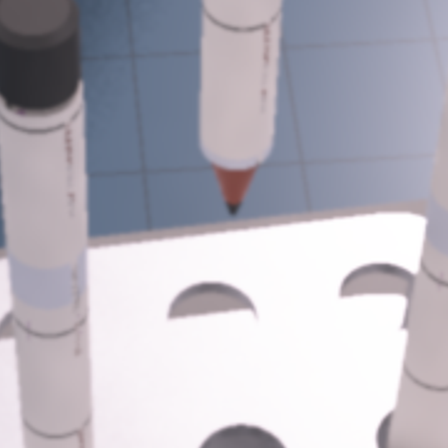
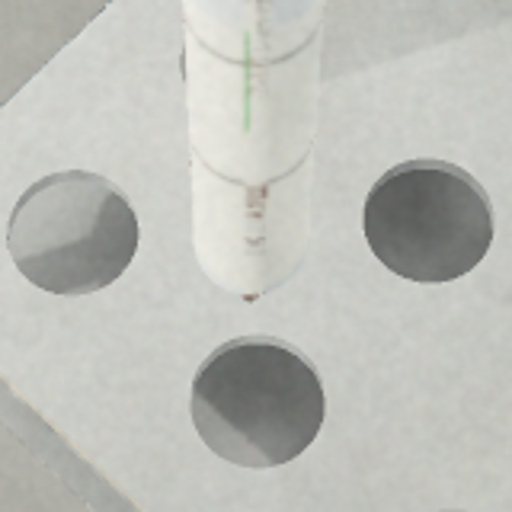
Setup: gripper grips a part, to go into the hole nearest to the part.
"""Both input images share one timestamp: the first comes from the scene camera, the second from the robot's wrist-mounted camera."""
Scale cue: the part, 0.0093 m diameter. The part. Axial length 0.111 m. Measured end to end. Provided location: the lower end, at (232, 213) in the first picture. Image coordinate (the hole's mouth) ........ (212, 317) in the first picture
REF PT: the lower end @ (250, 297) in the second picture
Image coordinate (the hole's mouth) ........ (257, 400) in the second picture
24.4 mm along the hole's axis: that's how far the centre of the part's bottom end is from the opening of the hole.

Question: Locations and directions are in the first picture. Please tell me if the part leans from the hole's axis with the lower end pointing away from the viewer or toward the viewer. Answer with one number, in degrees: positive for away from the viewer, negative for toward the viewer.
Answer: 0
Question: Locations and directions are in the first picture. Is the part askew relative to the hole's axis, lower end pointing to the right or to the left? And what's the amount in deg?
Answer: 0 deg
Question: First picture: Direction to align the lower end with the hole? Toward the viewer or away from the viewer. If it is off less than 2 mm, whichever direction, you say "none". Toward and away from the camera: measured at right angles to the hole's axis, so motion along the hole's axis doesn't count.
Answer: none
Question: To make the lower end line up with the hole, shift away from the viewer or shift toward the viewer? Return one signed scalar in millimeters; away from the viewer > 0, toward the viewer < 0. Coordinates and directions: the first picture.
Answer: 0.6
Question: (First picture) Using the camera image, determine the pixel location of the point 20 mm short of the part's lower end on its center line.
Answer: (237, 113)
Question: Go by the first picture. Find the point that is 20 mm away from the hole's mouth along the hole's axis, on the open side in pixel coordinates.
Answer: (216, 229)
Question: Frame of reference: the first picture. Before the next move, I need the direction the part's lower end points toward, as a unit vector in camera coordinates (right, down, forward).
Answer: [0.01, 0.62, 0.78]
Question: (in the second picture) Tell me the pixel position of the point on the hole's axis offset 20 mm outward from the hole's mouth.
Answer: (258, 335)
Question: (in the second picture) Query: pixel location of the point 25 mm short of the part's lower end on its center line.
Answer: (251, 195)
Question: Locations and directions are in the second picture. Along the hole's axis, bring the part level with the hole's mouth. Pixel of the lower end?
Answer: (250, 379)
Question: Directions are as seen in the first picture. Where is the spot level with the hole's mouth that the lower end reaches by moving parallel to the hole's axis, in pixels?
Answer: (227, 321)
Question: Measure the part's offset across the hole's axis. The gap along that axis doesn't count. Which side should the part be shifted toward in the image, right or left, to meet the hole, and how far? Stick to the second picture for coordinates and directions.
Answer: Right, 0.7 mm
